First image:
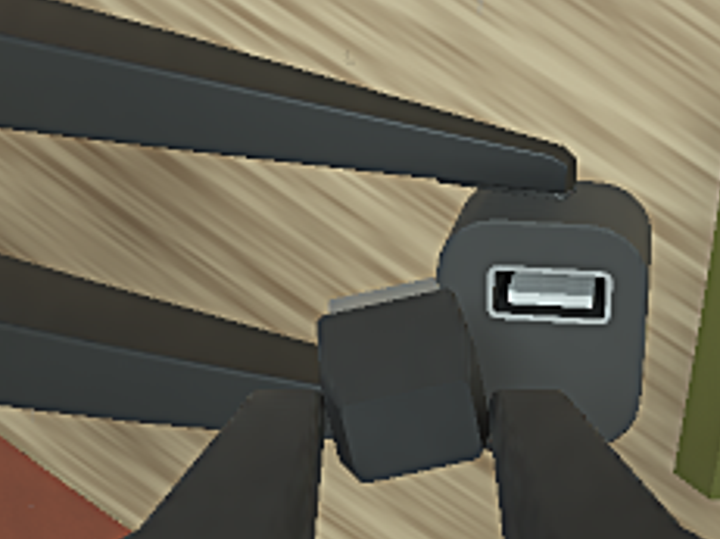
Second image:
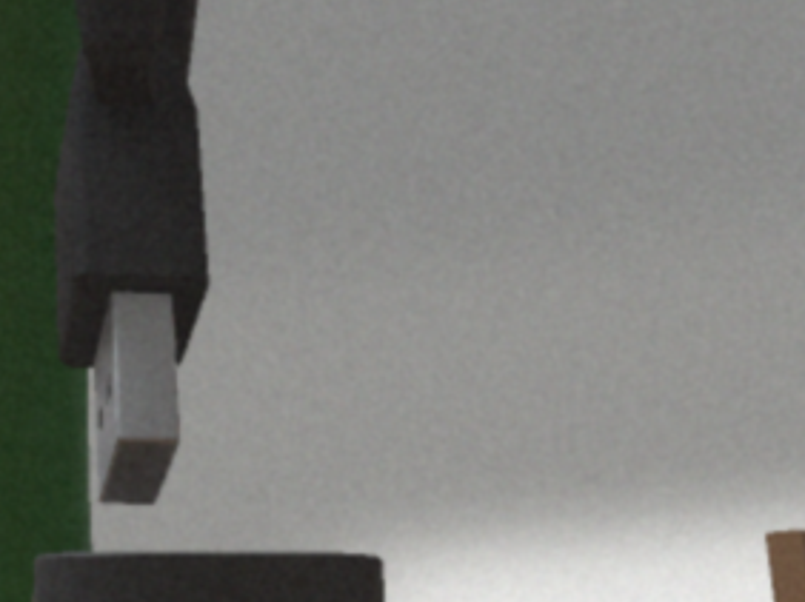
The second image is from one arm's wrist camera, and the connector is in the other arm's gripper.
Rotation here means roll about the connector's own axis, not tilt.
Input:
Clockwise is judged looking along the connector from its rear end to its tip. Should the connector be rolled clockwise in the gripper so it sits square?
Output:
yes
